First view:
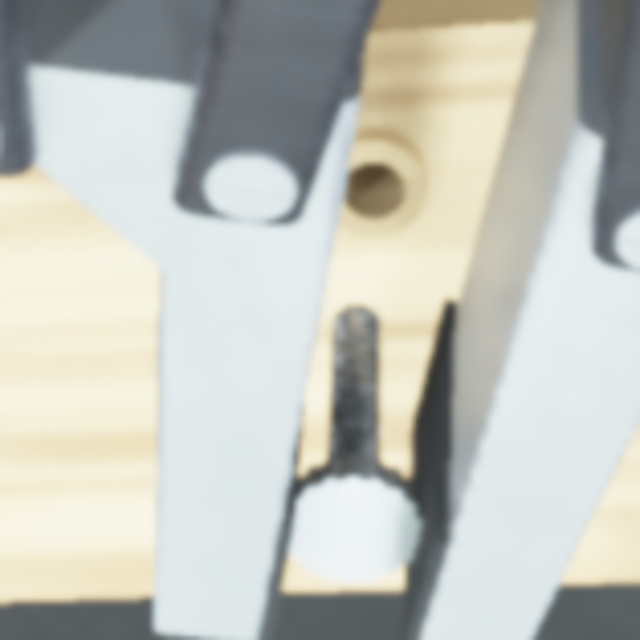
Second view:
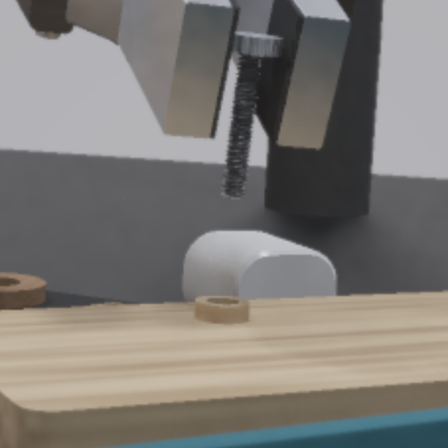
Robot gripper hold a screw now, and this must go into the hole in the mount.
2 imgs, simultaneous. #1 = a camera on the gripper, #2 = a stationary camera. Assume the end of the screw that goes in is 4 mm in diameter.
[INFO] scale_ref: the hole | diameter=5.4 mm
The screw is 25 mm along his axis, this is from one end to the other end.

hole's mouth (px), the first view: [373, 190]
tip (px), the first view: [356, 322]
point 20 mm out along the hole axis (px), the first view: [362, 308]
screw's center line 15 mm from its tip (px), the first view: [354, 440]
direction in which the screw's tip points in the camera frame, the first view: [0.04, -0.67, 0.74]
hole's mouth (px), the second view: [222, 301]
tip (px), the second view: [232, 196]
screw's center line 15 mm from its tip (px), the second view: [244, 102]
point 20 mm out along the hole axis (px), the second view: [230, 178]
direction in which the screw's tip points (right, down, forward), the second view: [-0.13, 0.96, 0.24]
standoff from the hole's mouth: 17.4 mm
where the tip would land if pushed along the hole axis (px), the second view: [225, 304]
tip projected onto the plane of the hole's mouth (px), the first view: [366, 220]
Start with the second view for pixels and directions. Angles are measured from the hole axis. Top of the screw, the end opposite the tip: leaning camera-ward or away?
Camera-ward
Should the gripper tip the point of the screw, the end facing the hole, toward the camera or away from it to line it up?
Toward the camera
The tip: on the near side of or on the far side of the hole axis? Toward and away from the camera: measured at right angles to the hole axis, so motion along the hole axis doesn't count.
near side
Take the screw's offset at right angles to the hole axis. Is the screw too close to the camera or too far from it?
Too close
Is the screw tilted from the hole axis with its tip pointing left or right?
left
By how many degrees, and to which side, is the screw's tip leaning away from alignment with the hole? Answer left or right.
3.8 degrees, left
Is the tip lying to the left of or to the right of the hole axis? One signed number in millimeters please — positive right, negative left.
+0.6
